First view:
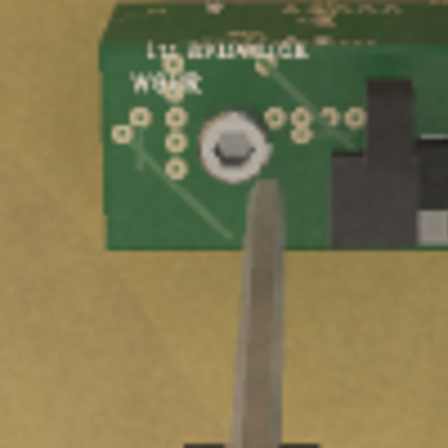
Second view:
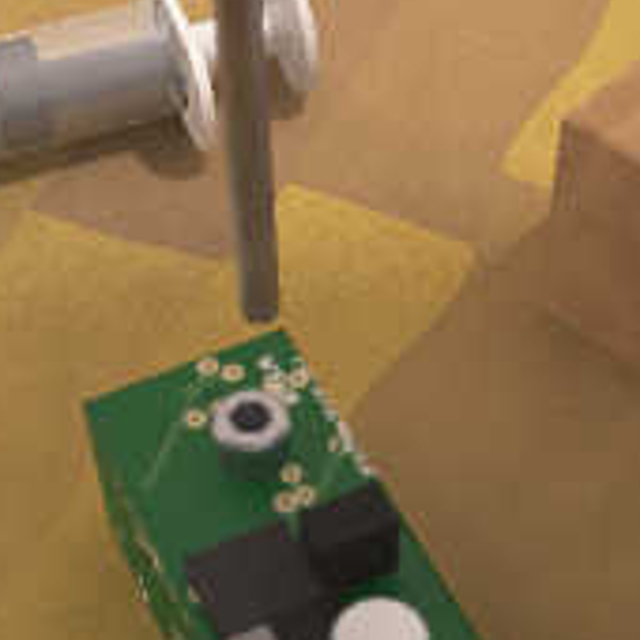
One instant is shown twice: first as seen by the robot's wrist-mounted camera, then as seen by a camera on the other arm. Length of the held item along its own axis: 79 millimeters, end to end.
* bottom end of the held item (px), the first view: x=266, y=194
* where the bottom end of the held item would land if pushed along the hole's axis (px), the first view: x=269, y=145
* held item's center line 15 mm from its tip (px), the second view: x=248, y=160
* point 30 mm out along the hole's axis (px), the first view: x=223, y=250
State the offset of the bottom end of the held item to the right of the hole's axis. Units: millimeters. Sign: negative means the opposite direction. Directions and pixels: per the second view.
1
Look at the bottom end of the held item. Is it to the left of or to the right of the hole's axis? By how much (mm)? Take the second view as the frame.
1 mm right
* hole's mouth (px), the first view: x=233, y=149
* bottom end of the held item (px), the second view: x=260, y=312
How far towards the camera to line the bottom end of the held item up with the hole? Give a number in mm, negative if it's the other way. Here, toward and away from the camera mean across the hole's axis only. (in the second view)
-3
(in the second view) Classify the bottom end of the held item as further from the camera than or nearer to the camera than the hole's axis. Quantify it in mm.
3 mm nearer
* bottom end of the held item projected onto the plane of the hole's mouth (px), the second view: x=270, y=443
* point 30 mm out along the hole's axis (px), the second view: x=226, y=143
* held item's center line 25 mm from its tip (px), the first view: x=262, y=291
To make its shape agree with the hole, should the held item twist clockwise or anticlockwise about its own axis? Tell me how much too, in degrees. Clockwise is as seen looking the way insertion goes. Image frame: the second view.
Unclear from this view: somewhere between 19 deg clockwise and 12 deg anticlockwise. I'd look again from closer, or from another side.
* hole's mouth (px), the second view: x=250, y=417
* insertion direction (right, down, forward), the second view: [0.03, 0.66, 0.75]
